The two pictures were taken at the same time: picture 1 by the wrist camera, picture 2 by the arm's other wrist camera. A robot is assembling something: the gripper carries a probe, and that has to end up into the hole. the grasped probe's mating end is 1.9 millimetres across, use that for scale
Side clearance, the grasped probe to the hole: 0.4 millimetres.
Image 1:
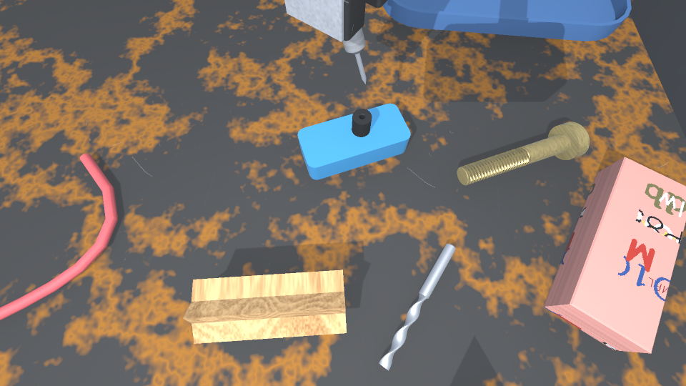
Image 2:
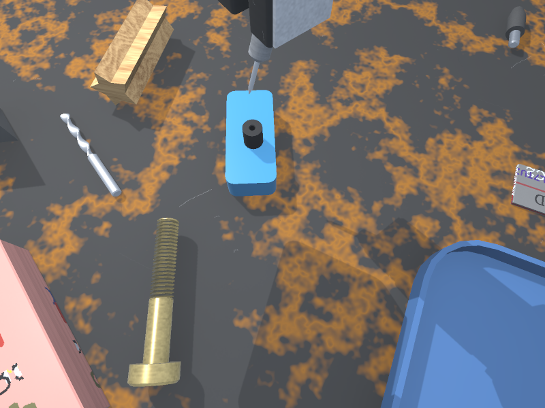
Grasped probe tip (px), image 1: (365, 83)
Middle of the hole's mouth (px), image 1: (362, 116)
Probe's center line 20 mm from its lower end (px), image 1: (353, 40)
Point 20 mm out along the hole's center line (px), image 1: (364, 88)
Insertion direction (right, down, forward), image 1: [0.00, 0.39, 0.92]
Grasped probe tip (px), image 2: (249, 94)
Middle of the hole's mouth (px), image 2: (252, 127)
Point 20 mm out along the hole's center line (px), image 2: (249, 98)
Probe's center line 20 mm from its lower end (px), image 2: (260, 47)
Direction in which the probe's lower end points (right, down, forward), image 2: [-0.27, 0.57, 0.78]
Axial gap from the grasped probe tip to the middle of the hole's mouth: 22.5 mm
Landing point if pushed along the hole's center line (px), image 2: (252, 127)
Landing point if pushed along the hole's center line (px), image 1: (362, 116)
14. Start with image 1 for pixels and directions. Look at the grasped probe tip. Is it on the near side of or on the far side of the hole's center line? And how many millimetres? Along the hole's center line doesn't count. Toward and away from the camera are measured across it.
0.0 mm
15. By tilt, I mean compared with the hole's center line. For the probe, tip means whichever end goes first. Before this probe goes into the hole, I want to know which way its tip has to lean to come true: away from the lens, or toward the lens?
Away from the lens
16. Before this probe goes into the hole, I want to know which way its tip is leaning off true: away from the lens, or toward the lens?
Toward the lens
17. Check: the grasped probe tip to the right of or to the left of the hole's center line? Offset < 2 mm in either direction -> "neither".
neither
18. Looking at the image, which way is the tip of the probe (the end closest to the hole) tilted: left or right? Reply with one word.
right
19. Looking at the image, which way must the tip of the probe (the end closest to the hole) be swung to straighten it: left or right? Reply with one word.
left
